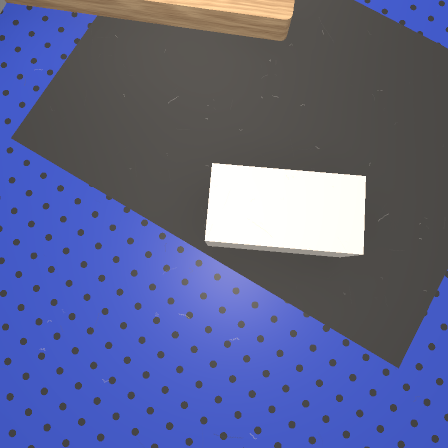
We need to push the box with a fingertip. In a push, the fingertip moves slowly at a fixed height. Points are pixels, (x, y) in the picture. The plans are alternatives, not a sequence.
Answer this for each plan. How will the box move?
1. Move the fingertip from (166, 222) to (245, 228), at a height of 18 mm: It slides, and turns counterclockwise by about 15° (seen from above).
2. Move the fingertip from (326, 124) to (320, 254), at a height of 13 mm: It slides, and turns clockwise by about 50° (seen from above).
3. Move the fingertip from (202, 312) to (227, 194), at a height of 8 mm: It slides, and turns clockwise by about 40° (seen from above).
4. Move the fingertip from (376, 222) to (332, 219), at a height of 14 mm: It slides along with almost no turn.
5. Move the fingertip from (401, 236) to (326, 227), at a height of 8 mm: It slides along with almost no turn.
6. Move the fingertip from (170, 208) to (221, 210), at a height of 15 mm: It slides along with almost no turn.
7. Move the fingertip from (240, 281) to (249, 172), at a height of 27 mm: It slides, and turns clockwise by about 50° (seen from above).
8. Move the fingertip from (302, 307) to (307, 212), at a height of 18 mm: It slides, and turns counterclockwise by about 35° (seen from above).
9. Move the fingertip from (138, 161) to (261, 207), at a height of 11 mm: It slides along with almost no turn.
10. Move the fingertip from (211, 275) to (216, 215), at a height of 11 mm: It slides, and turns clockwise by about 25° (seen from above).
